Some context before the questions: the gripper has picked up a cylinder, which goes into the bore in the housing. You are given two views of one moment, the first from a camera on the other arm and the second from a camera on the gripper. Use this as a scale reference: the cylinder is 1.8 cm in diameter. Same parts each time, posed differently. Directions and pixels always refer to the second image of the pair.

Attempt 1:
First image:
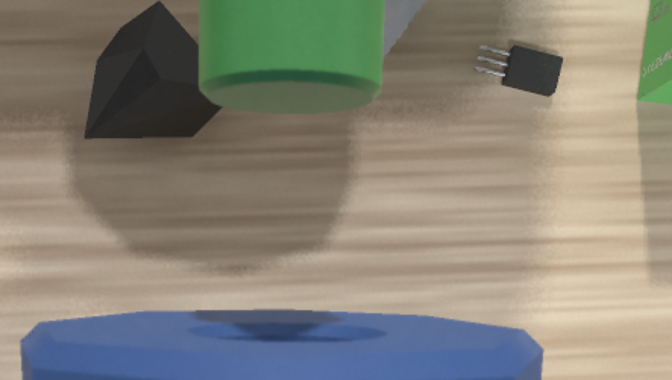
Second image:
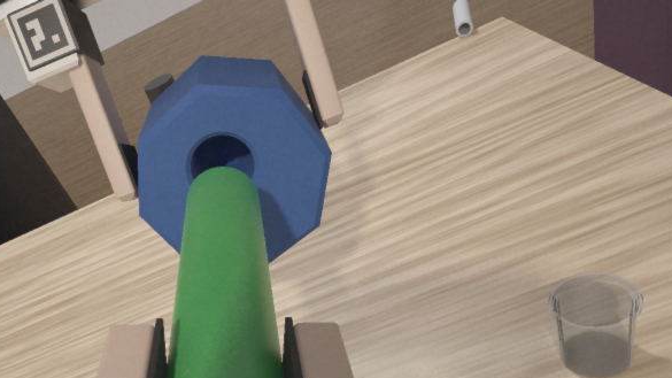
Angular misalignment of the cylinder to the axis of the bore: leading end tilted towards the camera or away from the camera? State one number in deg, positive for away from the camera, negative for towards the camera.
0

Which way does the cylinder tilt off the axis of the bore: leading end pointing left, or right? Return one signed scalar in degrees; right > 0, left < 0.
0

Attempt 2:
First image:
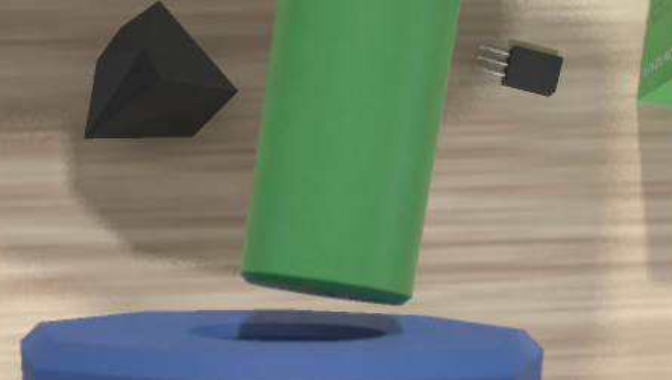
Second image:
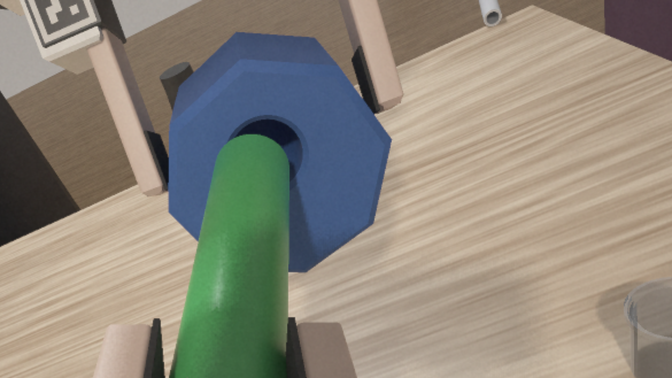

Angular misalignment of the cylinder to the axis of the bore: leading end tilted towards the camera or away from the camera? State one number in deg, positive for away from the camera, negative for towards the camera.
-6

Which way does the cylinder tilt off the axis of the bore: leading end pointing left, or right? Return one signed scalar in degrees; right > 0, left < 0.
+7

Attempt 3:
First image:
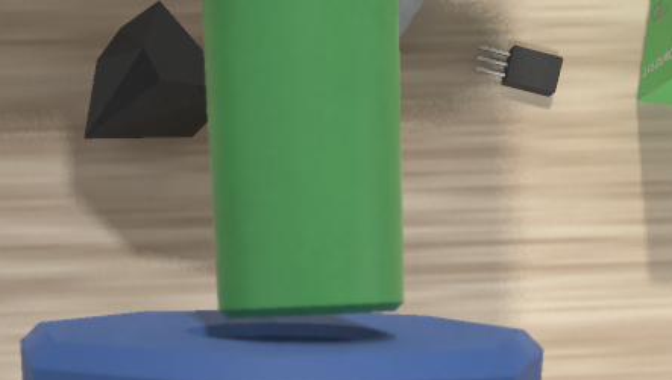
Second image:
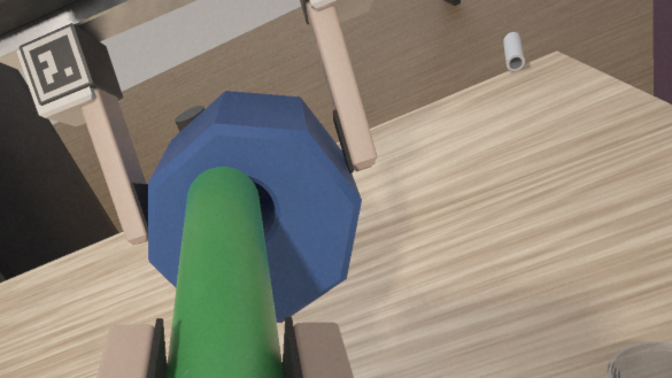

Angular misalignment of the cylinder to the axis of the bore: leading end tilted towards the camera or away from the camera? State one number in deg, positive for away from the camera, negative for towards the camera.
-2

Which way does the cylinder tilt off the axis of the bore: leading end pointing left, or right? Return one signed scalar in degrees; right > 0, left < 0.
-5
